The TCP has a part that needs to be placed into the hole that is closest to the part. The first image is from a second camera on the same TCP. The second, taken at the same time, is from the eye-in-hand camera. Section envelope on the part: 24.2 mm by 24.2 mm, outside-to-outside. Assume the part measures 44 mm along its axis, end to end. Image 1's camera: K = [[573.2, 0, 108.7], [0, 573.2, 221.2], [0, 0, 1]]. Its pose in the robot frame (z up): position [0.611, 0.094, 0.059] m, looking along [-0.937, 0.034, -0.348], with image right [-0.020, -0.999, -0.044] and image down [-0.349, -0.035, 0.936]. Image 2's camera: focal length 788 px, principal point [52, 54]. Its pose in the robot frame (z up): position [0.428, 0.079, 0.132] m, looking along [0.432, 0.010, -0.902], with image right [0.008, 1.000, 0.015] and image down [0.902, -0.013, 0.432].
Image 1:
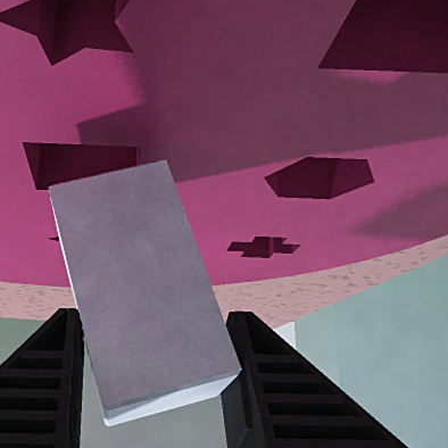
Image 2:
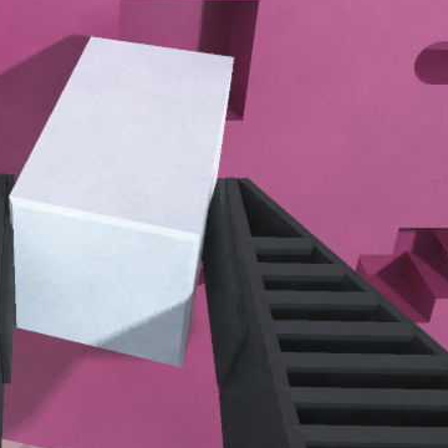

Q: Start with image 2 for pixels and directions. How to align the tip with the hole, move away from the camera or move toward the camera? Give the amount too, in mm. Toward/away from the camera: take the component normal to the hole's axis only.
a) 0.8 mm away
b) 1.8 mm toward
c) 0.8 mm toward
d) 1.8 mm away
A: b

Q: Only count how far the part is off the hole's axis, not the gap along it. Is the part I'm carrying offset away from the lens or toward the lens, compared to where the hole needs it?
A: It's offset away from the lens.

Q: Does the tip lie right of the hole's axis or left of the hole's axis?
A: left

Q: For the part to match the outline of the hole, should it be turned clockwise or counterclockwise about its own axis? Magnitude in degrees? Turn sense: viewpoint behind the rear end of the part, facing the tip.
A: 0 degrees

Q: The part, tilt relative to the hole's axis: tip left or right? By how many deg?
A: 18 degrees right

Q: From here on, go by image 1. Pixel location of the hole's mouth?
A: [83, 170]

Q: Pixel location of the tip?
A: [107, 199]

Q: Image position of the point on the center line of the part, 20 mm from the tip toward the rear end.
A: [132, 283]

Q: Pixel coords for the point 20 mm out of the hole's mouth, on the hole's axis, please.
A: [78, 253]

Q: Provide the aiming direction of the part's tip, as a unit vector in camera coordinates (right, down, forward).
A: [-0.25, -0.87, 0.42]

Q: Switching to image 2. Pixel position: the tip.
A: [156, 104]

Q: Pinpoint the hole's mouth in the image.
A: [183, 61]

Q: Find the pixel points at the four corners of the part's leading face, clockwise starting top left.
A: [95, 38], [229, 58], [214, 166], [92, 144]

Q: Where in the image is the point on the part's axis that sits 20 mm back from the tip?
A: [134, 173]

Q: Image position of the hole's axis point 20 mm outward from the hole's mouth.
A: [204, 116]

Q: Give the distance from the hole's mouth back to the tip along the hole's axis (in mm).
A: 8.7

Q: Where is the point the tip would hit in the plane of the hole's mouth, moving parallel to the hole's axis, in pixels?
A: [150, 81]

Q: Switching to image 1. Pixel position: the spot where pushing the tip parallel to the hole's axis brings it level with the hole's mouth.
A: [109, 163]
